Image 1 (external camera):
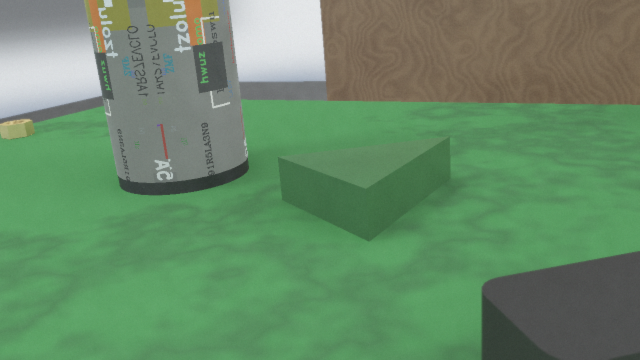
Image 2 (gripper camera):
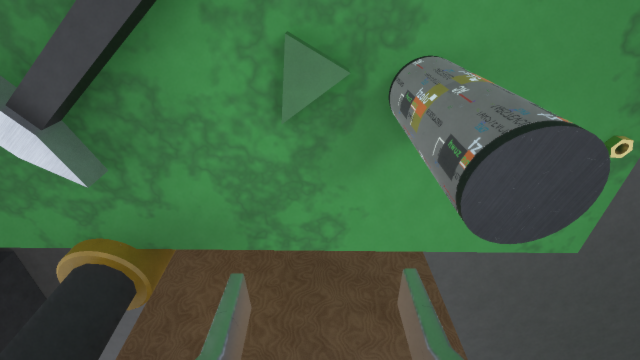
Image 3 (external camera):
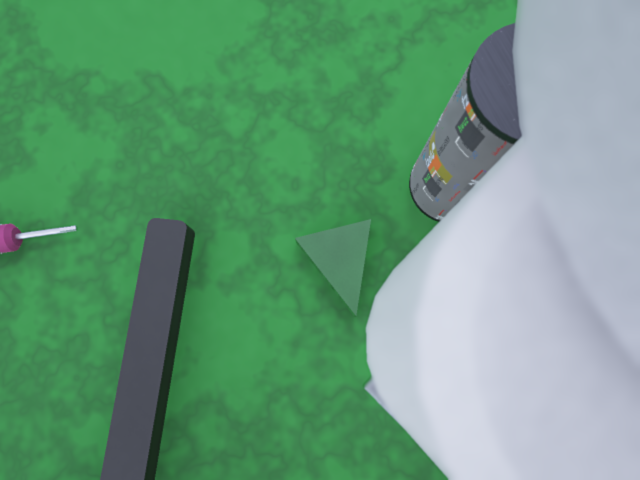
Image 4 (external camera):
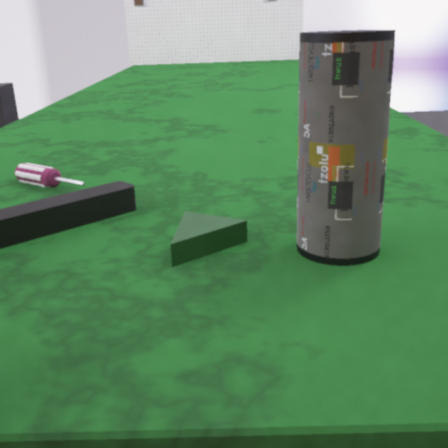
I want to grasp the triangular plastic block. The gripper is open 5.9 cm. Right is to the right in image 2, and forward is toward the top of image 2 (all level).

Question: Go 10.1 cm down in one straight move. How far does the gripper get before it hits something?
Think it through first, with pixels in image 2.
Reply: Path of the gripper's tip: (323, 289) to (320, 164)
Height above the table: 15.0 cm to 4.9 cm
Nothing is in the way.
Answer: All the way
